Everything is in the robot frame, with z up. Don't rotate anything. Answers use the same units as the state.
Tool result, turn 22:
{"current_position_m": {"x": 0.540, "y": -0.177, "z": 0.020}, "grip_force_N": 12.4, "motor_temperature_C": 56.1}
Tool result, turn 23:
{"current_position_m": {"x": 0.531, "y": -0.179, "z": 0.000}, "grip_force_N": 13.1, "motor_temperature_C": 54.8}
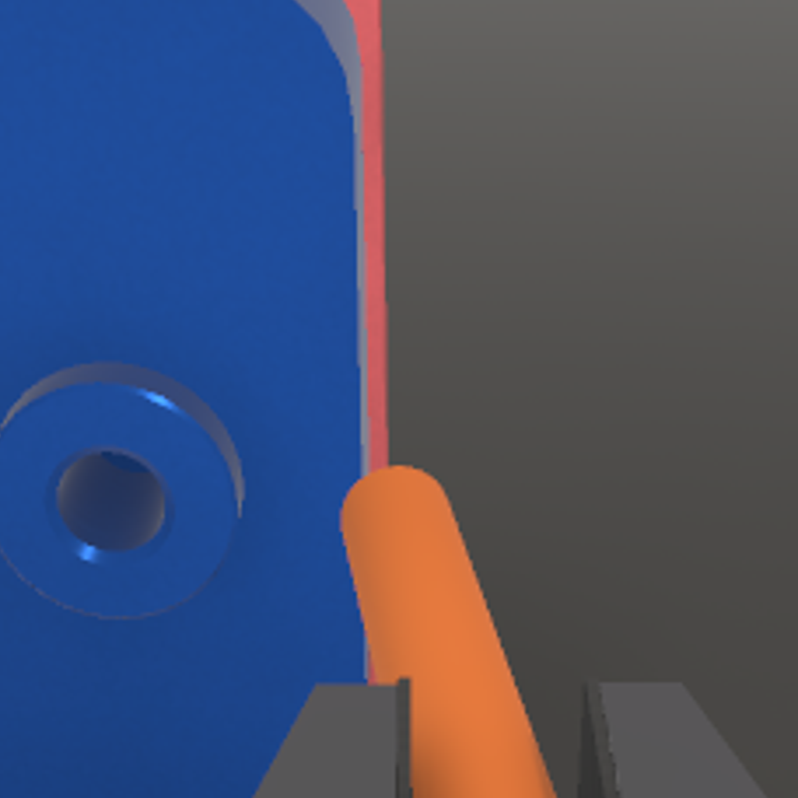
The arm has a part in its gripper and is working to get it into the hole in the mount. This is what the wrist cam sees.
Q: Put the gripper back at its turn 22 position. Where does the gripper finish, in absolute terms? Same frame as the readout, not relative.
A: {"x": 0.540, "y": -0.177, "z": 0.020}
